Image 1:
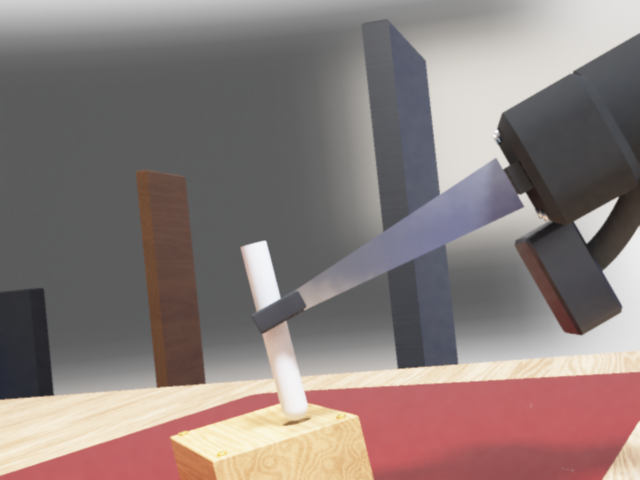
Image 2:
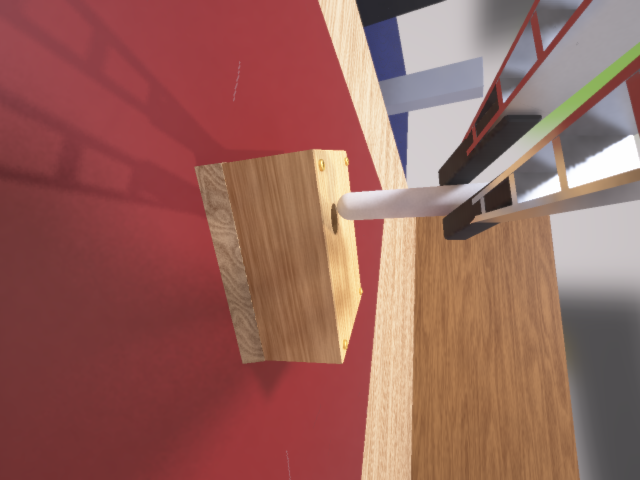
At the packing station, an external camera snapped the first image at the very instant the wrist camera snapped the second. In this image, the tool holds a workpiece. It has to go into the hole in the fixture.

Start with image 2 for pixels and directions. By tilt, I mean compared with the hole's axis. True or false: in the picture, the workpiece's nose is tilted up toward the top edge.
True
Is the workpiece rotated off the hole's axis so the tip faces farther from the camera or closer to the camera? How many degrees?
0°
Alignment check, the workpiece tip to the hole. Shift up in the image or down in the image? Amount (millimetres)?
down, 4.9 mm
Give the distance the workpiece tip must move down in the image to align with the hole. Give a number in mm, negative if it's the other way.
4.9
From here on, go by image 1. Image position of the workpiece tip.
(297, 419)
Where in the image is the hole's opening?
(296, 421)
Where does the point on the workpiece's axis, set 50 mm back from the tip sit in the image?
(268, 305)
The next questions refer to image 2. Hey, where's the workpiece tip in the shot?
(337, 207)
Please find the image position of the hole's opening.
(335, 219)
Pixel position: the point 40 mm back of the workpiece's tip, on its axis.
(441, 201)
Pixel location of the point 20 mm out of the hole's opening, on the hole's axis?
(384, 215)
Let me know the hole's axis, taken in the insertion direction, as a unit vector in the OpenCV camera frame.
[-0.96, 0.06, 0.27]
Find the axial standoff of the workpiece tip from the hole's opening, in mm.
1.4 mm
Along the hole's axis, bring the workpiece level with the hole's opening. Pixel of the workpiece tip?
(334, 207)
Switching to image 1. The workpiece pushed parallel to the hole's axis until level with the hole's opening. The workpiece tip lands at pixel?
(298, 422)
